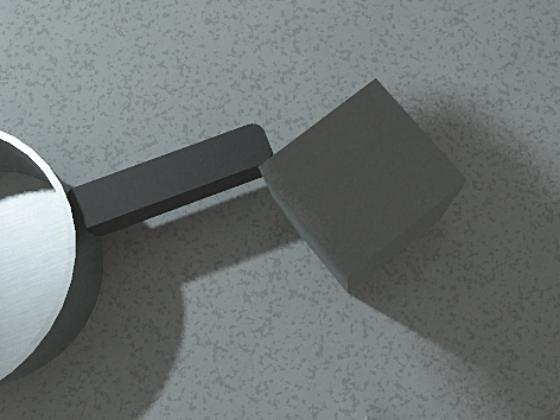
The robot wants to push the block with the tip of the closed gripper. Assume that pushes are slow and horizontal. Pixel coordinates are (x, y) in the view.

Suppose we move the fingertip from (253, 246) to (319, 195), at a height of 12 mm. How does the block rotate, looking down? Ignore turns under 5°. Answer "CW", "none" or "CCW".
CW
